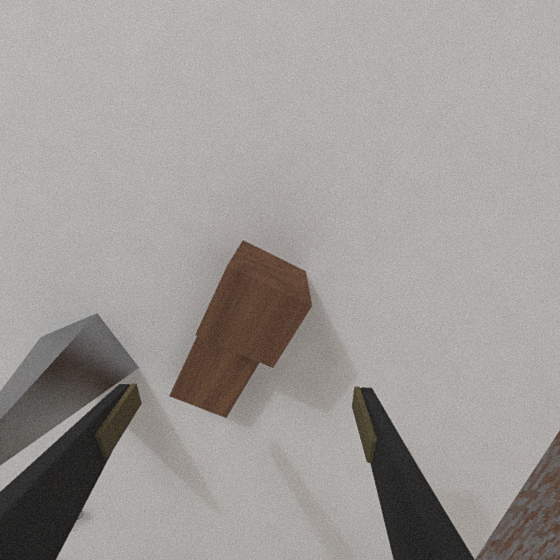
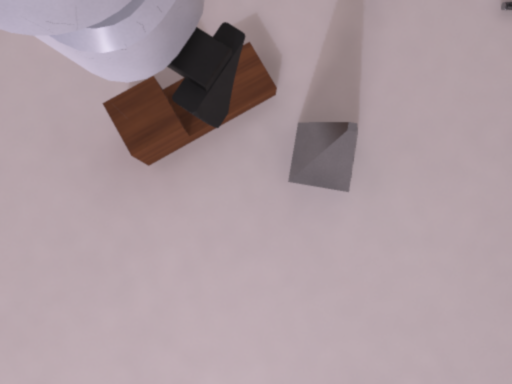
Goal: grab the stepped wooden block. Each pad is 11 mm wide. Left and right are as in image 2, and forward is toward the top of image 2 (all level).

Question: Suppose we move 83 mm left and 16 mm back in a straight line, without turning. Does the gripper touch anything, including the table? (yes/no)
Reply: no
